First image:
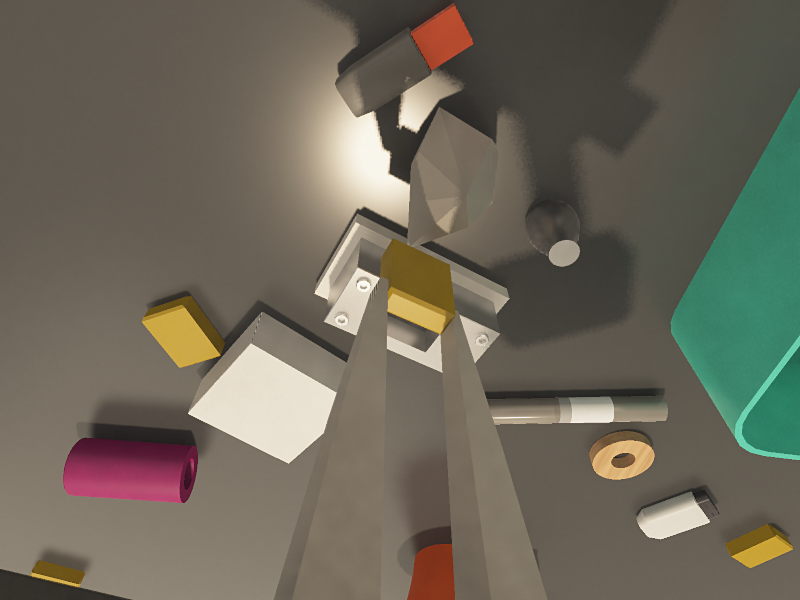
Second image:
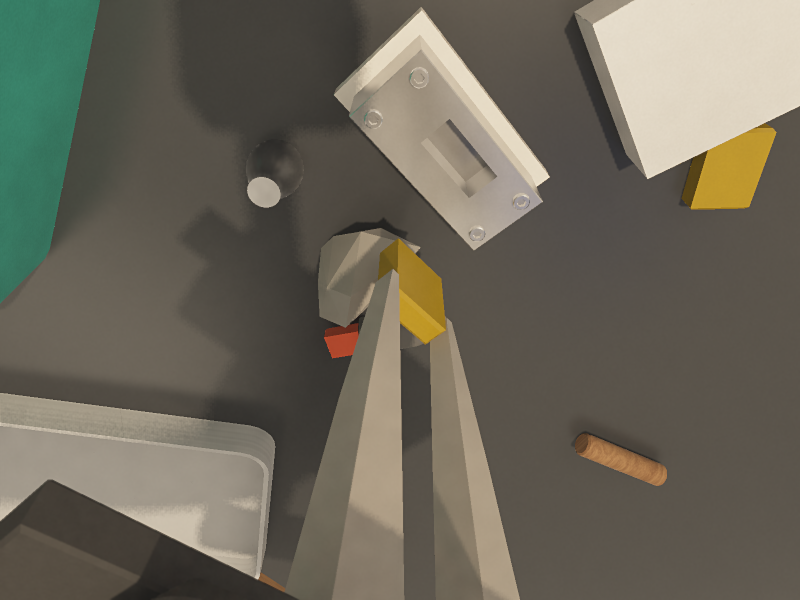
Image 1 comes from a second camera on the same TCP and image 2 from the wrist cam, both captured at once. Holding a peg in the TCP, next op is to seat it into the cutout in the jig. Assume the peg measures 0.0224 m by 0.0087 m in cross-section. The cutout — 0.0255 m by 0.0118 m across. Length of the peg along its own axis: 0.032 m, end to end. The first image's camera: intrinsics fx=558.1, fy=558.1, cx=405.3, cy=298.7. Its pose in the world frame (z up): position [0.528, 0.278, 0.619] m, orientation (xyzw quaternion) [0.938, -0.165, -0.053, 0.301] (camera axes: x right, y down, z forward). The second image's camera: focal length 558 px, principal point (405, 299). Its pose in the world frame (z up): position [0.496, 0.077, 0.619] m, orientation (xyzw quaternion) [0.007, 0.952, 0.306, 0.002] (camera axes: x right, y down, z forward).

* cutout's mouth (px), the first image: (405, 330)
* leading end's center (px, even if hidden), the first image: (415, 259)
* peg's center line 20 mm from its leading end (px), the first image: (416, 291)
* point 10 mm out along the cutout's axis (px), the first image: (405, 347)
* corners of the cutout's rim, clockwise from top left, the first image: (384, 307), (440, 333), (425, 352), (370, 328)
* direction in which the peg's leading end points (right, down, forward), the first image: [0.00, -0.58, 0.81]
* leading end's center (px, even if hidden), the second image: (411, 264)
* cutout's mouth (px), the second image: (459, 160)
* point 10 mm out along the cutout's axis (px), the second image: (462, 172)
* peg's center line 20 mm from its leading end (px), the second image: (411, 297)
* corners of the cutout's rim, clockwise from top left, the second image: (420, 143), (449, 118), (497, 176), (469, 198)
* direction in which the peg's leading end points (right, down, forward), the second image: [0.00, -0.58, 0.81]
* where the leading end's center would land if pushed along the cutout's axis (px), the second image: (410, 252)
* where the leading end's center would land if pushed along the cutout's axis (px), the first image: (415, 248)
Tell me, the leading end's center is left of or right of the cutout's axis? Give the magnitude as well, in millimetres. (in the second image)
19.6 mm left
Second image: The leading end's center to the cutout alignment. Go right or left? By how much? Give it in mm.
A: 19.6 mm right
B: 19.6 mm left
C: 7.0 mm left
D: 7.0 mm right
A
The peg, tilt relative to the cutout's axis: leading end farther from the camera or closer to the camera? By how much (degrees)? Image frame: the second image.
0°
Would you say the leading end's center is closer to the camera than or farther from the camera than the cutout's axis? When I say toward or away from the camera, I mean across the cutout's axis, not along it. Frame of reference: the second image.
farther
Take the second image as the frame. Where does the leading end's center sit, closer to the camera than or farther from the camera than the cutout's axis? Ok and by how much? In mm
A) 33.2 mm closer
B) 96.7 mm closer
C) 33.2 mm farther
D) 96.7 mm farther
C
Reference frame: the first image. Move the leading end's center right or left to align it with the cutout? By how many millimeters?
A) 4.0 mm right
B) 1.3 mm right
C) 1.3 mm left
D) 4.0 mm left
D
